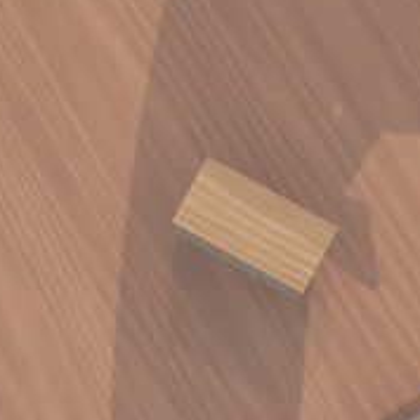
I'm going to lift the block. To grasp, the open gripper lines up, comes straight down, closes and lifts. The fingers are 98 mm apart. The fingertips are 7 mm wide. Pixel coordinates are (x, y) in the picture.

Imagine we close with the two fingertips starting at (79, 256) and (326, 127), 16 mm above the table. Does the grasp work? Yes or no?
No
